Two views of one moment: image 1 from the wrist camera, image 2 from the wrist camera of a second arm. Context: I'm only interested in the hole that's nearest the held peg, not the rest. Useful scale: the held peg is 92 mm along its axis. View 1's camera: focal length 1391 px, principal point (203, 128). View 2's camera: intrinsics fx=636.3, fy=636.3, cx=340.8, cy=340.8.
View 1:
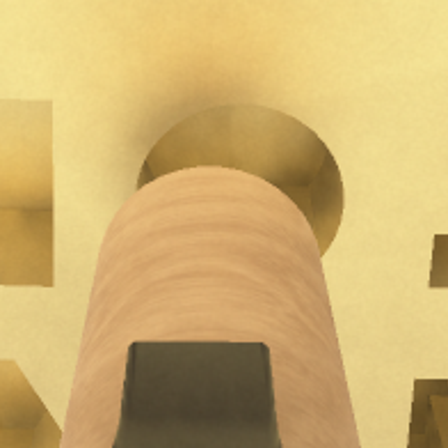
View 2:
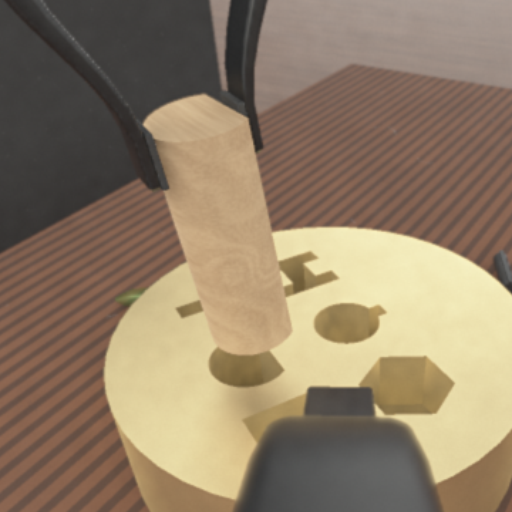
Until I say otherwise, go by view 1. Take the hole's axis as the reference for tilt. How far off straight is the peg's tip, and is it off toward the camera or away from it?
5.9°, away from the camera
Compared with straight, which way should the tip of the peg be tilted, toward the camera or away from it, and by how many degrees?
Toward the camera, 5.9°
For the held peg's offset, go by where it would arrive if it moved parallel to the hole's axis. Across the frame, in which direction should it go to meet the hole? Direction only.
right
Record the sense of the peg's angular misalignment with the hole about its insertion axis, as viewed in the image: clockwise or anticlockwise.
anticlockwise
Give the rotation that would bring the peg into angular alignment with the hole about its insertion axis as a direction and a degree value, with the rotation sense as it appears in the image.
clockwise 6.5 deg
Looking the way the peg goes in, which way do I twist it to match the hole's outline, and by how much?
Clockwise, 6.5°
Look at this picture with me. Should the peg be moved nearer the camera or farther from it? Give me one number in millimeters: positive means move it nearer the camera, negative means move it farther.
+2.0 mm
